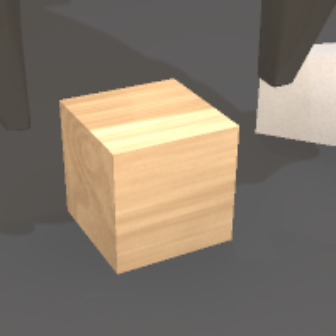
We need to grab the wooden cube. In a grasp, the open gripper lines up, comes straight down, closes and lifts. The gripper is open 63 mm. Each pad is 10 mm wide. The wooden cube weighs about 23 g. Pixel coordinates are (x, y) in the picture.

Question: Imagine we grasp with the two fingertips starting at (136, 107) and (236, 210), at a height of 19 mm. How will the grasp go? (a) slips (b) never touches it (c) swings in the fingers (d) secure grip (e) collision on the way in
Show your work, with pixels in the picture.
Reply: Way in: clear.
The fingers overlap it by 14 mm from their tips.
Width at the pads: 33 mm
Once gripped, the pads press on it about 5° from head-on.
Weight: about 23 g
Center of mass: (147, 171), 11 mm horizontally from the middle of where it's gripped
The pads can hold that.
Answer: d
